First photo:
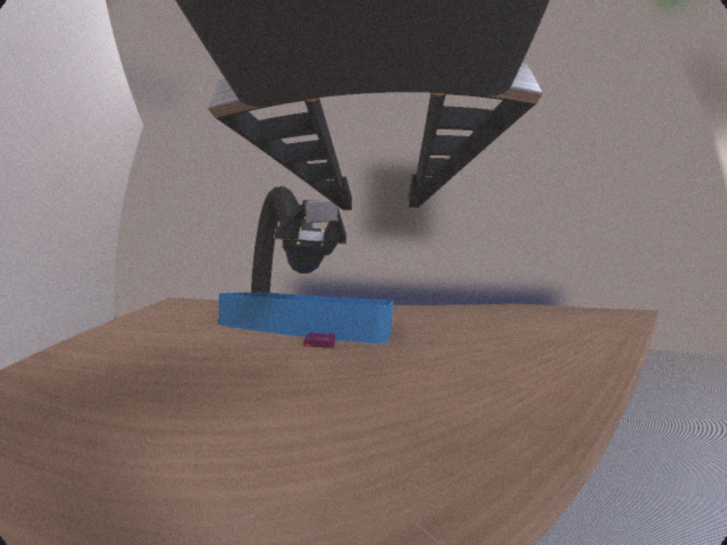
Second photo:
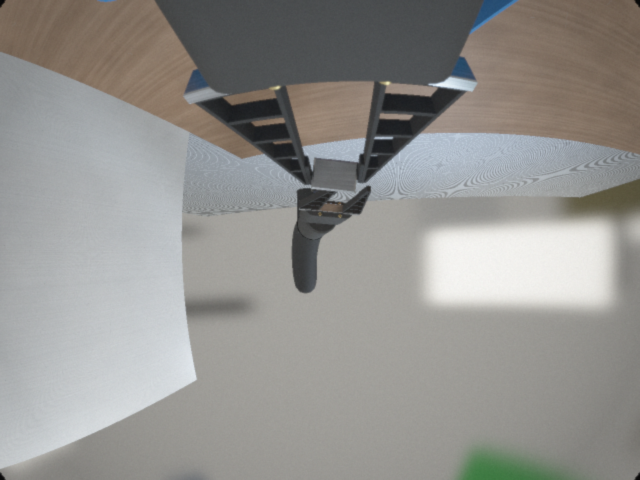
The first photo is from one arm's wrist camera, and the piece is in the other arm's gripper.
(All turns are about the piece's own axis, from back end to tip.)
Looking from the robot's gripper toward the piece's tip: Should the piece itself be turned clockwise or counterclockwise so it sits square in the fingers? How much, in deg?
Counterclockwise, 8 deg
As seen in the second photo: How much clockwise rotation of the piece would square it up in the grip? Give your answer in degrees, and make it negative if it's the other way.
-8
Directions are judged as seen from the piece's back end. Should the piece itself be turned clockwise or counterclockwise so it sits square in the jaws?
Counterclockwise
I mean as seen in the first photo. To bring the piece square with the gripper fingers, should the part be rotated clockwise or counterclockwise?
Clockwise
